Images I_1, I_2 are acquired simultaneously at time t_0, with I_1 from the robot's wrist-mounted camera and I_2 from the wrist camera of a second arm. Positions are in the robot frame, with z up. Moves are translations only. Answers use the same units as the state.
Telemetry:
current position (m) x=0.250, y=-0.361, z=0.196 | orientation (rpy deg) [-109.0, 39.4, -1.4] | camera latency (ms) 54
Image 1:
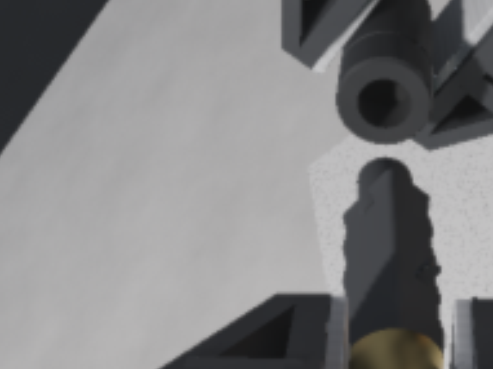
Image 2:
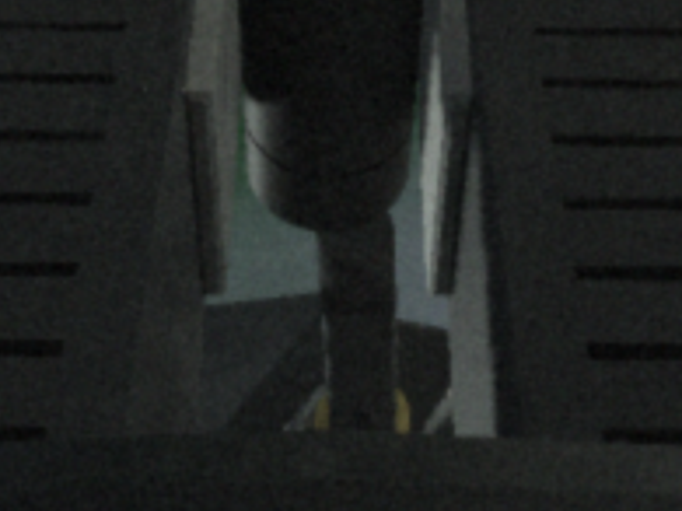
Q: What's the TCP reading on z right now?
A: 0.196
